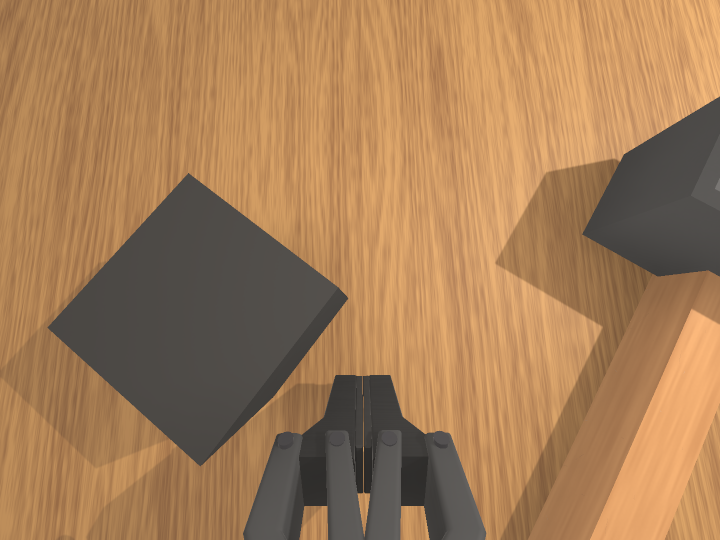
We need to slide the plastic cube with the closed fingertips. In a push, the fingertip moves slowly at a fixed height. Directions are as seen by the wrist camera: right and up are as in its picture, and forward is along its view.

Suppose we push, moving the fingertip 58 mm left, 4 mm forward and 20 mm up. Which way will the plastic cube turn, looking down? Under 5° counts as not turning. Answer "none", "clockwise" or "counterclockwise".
clockwise
